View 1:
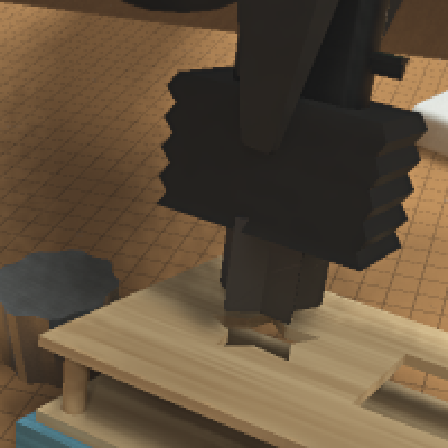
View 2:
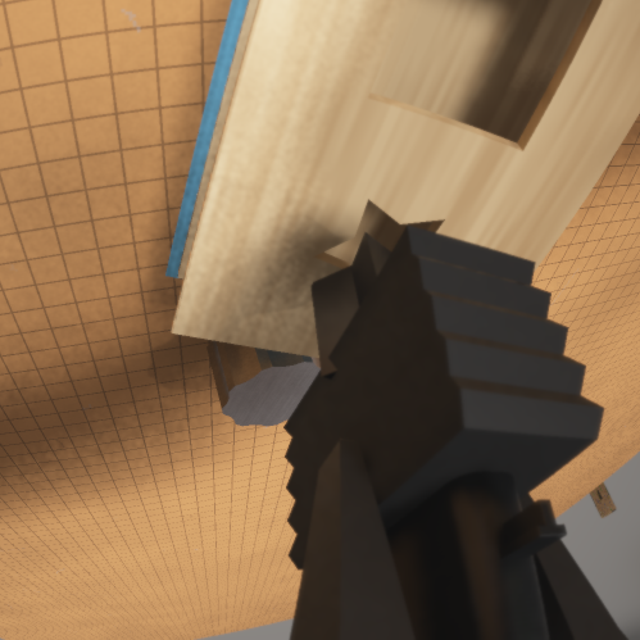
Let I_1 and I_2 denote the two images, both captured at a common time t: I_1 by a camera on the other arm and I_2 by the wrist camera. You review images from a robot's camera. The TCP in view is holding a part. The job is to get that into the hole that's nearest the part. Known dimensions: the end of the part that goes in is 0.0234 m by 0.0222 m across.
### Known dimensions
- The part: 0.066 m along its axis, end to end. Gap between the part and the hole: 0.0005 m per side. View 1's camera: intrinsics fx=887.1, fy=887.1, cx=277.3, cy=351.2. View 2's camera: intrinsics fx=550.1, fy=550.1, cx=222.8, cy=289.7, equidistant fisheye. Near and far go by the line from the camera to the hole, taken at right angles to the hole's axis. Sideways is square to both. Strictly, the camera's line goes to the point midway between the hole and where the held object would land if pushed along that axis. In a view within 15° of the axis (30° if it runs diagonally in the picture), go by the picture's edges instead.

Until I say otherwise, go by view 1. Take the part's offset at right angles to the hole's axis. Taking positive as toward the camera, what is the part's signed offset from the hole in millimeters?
-2.3 mm
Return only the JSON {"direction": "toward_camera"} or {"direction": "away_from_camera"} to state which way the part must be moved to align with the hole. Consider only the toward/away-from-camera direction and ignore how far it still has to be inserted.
{"direction": "toward_camera"}
